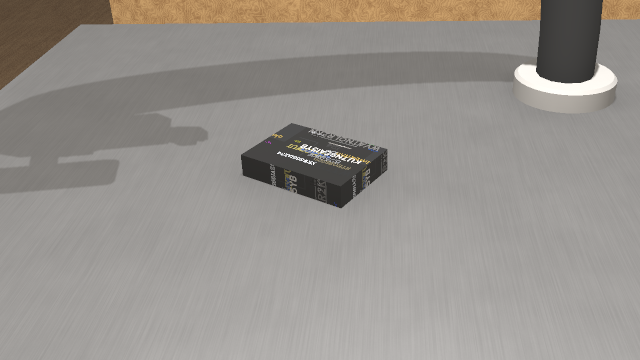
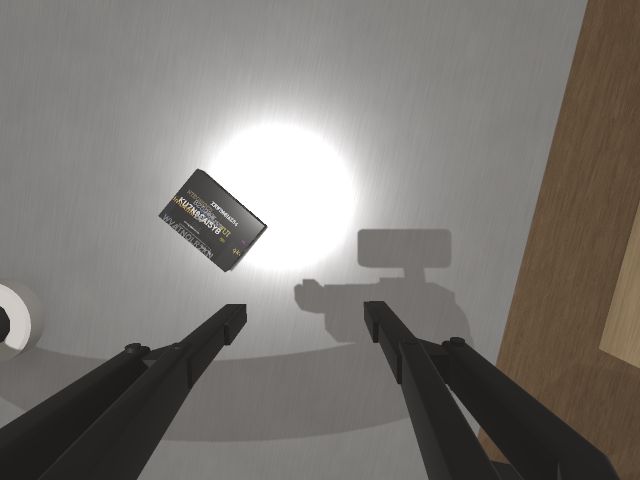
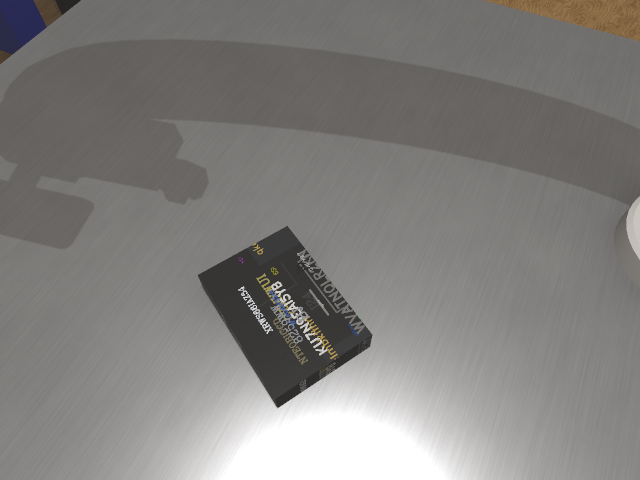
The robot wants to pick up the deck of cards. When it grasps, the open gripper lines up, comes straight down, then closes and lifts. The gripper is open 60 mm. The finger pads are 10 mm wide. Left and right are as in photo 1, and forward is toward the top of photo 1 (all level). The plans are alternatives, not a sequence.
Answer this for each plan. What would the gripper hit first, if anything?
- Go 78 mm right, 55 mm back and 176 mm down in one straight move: The deck of cards
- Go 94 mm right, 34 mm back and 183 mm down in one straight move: The deck of cards
